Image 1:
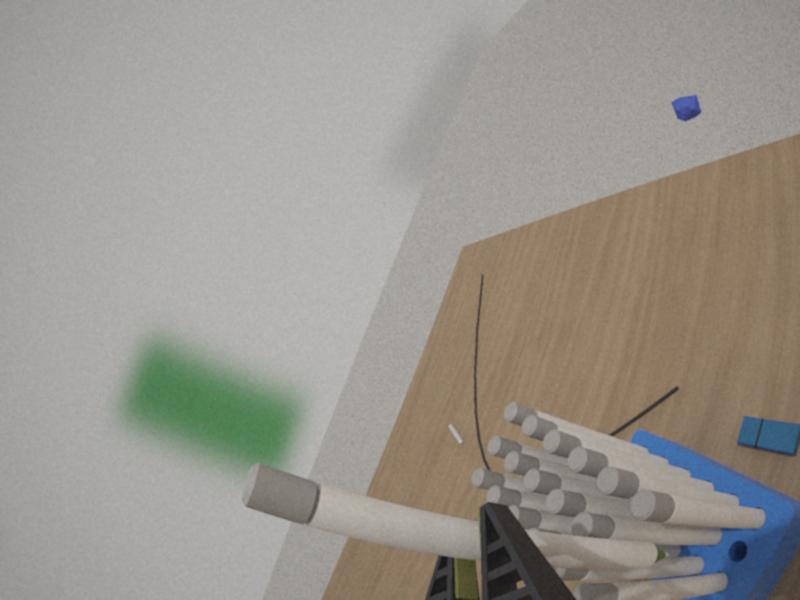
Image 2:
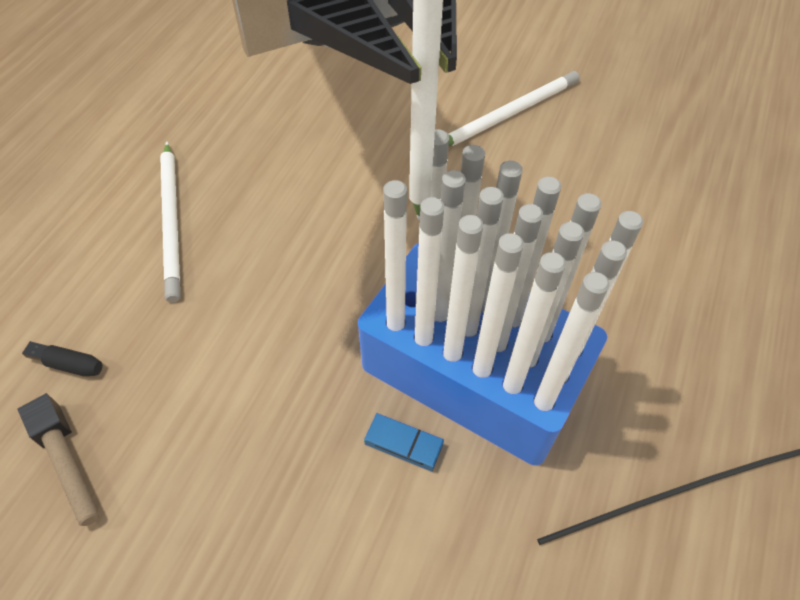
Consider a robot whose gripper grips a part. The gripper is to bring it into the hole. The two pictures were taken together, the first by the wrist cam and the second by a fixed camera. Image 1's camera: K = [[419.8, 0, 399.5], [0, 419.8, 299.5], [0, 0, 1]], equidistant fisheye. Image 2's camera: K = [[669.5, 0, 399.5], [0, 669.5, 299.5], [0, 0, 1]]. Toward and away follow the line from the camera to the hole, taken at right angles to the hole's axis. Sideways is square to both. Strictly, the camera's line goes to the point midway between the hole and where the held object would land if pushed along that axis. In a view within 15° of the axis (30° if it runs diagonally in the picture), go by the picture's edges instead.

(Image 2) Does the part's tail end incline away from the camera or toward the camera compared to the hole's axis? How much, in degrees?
0°
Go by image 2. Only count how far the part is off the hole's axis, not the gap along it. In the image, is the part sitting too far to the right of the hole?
Yes
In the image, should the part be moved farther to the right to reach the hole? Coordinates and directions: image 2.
No
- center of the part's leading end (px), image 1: [667, 555]
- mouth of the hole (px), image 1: [737, 551]
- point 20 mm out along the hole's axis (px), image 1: [720, 552]
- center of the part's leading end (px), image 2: [419, 218]
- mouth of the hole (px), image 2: [412, 298]
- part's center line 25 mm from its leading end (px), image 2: [420, 177]
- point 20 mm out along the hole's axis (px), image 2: [413, 276]
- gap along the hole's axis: 62.2 mm
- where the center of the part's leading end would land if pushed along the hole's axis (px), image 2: [415, 298]
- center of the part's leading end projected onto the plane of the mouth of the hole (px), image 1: [734, 552]
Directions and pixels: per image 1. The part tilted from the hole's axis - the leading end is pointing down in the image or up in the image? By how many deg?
0°
